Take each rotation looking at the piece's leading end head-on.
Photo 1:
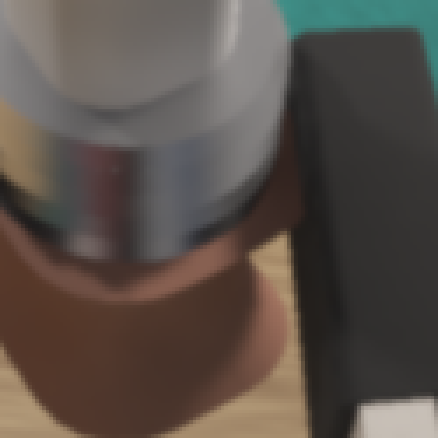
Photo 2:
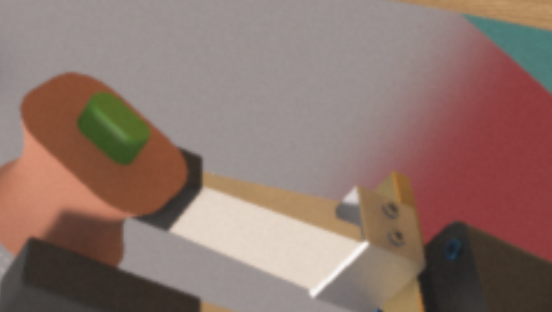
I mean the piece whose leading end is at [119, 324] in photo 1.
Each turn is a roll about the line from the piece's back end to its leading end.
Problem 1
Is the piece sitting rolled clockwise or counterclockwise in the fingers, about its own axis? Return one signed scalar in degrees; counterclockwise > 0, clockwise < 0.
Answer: -31

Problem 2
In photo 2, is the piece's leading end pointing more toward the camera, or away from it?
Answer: Toward
